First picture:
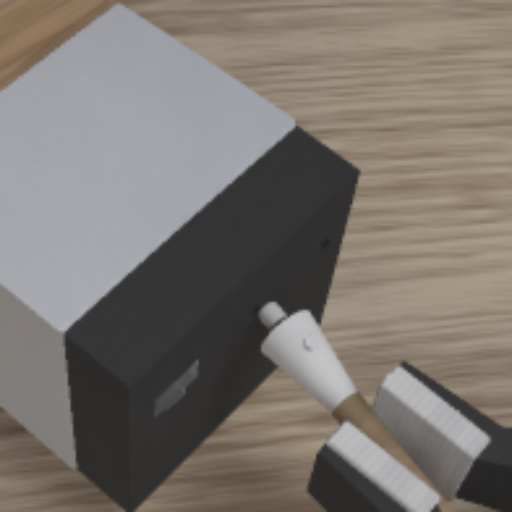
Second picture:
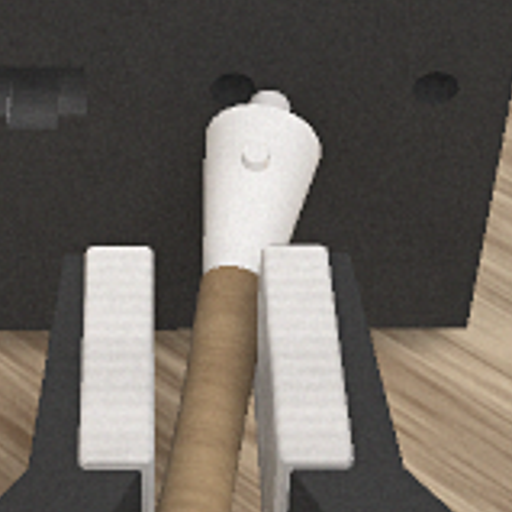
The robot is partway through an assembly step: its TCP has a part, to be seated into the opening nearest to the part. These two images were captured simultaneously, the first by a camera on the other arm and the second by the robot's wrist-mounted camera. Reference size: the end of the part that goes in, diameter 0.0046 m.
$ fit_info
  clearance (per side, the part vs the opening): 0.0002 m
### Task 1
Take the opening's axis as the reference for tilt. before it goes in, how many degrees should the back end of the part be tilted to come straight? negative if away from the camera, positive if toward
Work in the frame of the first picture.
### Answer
-3°
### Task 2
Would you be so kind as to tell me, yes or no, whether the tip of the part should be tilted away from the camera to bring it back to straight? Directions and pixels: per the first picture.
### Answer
No
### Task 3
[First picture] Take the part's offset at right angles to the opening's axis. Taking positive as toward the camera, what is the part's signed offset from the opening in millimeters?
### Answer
-3.3 mm
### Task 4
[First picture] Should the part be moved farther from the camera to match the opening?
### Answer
No
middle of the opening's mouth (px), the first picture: (251,316)
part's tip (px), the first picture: (266,308)
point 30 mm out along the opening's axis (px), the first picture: (368,409)
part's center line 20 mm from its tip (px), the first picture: (328,383)
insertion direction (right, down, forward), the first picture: [-0.73, -0.64, 0.24]
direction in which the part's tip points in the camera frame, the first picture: [-0.58, -0.78, 0.25]
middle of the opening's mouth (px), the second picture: (233,89)
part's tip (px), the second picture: (270,103)
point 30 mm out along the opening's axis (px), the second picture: (247,308)
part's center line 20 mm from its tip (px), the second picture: (243,245)
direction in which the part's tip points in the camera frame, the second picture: [0.20, -0.64, 0.74]
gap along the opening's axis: 0.6 mm
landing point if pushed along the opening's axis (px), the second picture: (270,99)
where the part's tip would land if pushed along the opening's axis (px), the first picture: (264,307)
